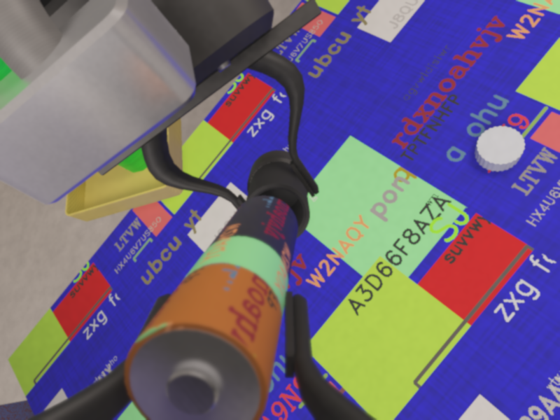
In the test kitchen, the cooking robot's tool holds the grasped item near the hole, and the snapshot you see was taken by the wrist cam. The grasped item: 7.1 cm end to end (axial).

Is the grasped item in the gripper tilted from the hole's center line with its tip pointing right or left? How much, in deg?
Right, 6°
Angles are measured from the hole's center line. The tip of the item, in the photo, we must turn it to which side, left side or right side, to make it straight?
left
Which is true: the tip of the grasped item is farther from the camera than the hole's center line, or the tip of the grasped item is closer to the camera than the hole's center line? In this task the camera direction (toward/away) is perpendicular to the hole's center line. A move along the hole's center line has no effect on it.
Closer
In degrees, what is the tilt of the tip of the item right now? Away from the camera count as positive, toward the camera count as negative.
+7°
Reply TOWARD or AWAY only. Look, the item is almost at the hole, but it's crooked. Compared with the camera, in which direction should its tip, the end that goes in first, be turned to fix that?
TOWARD
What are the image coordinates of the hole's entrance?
(276, 215)
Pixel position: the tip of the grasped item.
(265, 227)
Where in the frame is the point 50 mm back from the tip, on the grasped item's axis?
(228, 311)
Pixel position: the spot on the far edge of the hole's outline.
(275, 238)
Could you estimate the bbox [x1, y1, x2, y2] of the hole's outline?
[250, 189, 303, 238]
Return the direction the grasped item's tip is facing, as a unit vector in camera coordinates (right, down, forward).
[0.11, -0.28, 0.95]
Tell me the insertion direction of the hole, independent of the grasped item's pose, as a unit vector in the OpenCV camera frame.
[0.01, -0.40, 0.92]
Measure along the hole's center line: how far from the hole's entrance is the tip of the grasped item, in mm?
28.0 mm
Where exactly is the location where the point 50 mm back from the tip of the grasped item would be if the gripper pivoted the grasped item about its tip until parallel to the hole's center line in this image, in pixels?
(253, 339)
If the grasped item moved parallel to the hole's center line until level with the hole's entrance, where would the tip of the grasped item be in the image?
(268, 195)
